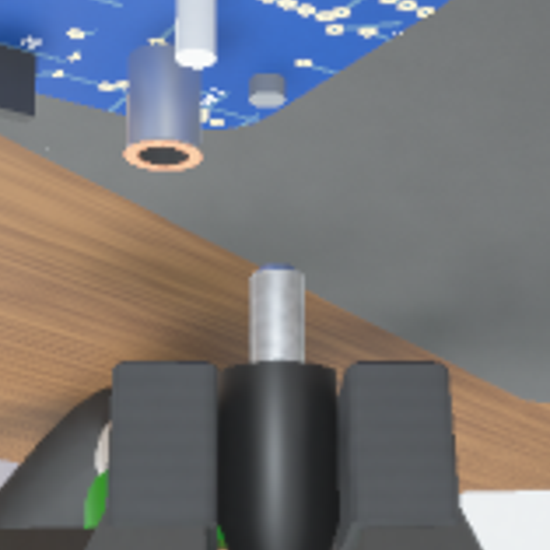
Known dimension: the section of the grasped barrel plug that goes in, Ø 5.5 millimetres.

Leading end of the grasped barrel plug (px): (277, 269)
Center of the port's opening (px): (163, 155)
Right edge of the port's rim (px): (188, 156)
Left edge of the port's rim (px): (137, 155)
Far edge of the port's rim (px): (164, 165)
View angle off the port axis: 67.9°
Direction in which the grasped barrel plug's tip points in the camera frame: [-0.01, -0.98, 0.19]
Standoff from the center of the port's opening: 17 mm
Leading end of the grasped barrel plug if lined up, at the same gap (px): (160, 297)
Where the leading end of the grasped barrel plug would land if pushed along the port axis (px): (276, 114)
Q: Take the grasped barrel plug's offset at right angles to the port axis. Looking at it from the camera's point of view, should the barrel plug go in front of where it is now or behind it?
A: behind
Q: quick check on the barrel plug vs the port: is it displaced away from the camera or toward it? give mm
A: toward the camera, 12 mm
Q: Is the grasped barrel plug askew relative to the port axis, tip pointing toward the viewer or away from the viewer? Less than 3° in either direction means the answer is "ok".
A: ok
